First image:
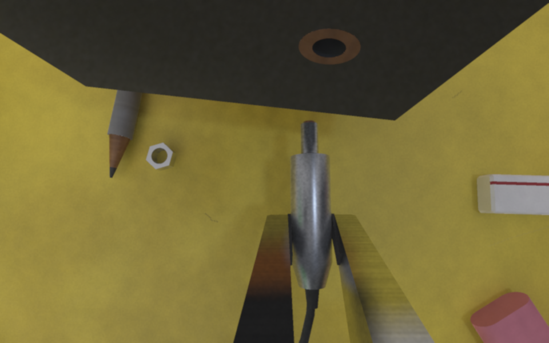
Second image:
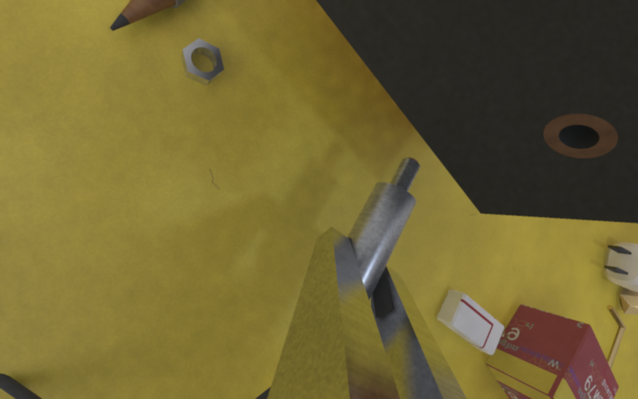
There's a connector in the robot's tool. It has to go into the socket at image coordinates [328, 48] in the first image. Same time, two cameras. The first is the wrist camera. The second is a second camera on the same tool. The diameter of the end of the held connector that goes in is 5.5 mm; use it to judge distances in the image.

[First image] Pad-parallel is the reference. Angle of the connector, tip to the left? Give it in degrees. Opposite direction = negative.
0
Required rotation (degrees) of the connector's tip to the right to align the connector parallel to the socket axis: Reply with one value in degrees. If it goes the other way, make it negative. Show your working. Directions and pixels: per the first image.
Tip at (309, 122)
30 mm back along its center line: (310, 219)
If it were straight, that would be at (298, 219)
The difference has a component of 12.3 px to the right
At about 3.37 px/mm, that's 12.3 / 3.37 = 3.6 mm
Its tail end leans asin(3.6 / 30) = 7° that way, so its tip points to the left
Answer: 7
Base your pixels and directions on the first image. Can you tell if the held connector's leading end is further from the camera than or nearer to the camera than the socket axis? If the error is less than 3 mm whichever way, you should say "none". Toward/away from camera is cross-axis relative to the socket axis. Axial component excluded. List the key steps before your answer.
The first image: tip at (309, 122), socket at (328, 48)
The second image: tip at (412, 161), socket at (578, 136)
Let g be the gap along the axis, d the offset away from the first image's camera, and s the offset to the right in the first image
s ≈ -2.6 mm
In the first image it looks 21.0 mm out along the axis: 0.85 g + 0.52 d + 0.01 s = 21.0
In the second image it looks -32.8 mm across the axis (right is positive): -0.79 d + 0.61 s = -32.8
Solving: g = 0.6 mm, d = 39.5 mm
Answer: Further
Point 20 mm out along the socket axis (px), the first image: (316, 163)
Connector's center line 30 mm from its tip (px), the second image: (363, 256)
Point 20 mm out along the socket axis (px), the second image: (532, 230)
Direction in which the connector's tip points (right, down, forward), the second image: [0.48, -0.84, 0.23]
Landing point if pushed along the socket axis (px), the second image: (412, 160)
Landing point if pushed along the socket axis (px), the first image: (309, 121)
